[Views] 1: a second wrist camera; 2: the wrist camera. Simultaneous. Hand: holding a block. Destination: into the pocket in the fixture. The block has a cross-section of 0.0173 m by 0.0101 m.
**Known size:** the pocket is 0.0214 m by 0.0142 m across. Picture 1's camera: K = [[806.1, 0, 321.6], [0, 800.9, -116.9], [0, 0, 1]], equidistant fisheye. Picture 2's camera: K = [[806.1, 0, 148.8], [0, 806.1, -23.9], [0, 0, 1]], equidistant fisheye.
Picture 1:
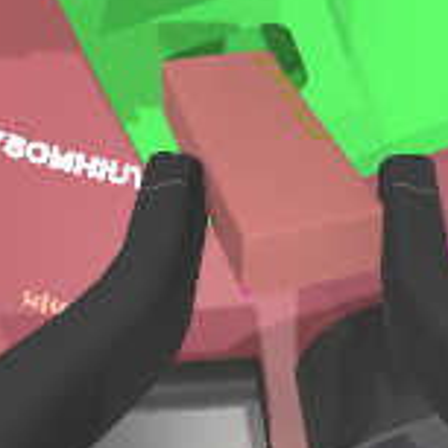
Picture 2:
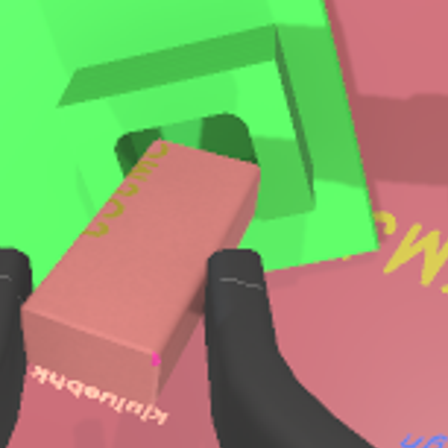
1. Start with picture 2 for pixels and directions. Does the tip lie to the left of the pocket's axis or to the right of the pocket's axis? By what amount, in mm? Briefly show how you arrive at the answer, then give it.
Tip at [204, 177], pocket at [187, 161]
Gap along the axis ≈ 3.0 mm
Pushed straight in, it lands at [206, 167]
Its miss has a component of 19.5 px right
Scale that way ≈ 6.44 px/mm
Offset = 19.5 / 6.44 = 3.0 mm
=> Right, 3.0 mm
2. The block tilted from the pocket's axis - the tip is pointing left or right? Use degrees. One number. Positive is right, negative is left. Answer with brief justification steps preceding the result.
Tip at [204, 177]
30 mm back along its center line: [125, 300]
If it were straight, that would be at [182, 309]
The difference has a component of 58.1 px left
At about 8.21 px/mm, that's 58.1 / 8.21 = 7.1 mm
Its rear end leans asin(7.1 / 30) = 14° that way, so its tip points right
=> 14
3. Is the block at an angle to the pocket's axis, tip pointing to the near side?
Yes
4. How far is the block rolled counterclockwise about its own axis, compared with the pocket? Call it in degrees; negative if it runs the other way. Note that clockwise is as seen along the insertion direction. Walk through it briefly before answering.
Across its tip, its midline runs from [154, 163] to [256, 191]
Matched to the pocket, that would run from [156, 180] to [254, 174]
So it's rolled about 22° clockwise
=> -22
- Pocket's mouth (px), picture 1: [235, 75]
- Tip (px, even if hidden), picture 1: [216, 82]
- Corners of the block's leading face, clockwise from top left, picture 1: [163, 61], [268, 49], [266, 100], [164, 113]
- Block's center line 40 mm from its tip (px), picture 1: [313, 250]
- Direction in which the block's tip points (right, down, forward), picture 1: [-0.38, -0.28, 0.88]
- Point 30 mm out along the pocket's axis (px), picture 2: [161, 286]
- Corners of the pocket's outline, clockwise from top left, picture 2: [108, 136], [242, 108], [265, 185], [136, 209]
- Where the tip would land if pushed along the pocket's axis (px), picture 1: [216, 72]
